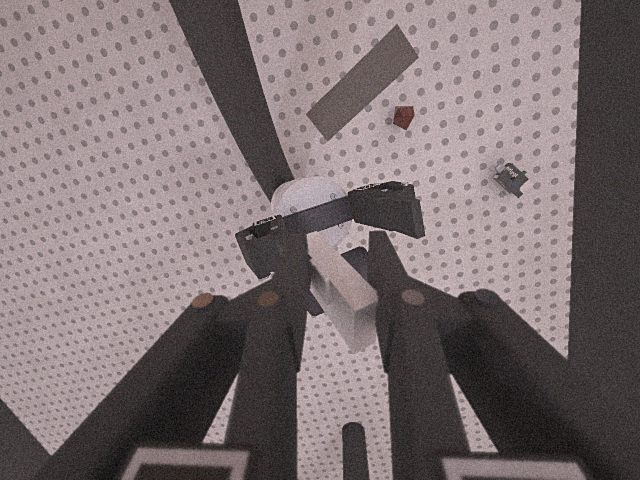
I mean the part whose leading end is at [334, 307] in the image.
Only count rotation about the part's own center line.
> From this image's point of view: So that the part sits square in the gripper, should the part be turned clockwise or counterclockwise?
Clockwise

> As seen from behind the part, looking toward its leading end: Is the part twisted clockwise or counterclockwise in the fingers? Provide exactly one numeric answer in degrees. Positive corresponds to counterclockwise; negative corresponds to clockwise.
30

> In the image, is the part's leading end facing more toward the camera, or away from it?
Away

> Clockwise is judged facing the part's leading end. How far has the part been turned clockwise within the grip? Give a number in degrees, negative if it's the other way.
30

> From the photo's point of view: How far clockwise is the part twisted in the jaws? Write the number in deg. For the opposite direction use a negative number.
-30
